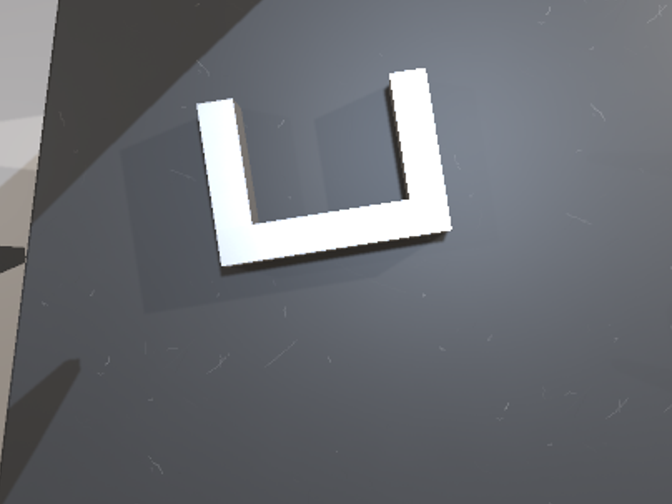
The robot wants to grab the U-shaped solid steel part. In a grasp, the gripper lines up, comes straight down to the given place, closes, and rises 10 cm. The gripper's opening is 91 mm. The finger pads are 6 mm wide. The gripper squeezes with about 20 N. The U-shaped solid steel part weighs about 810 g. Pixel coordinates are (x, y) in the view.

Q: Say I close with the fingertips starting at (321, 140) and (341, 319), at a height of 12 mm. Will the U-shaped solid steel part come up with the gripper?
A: Yes
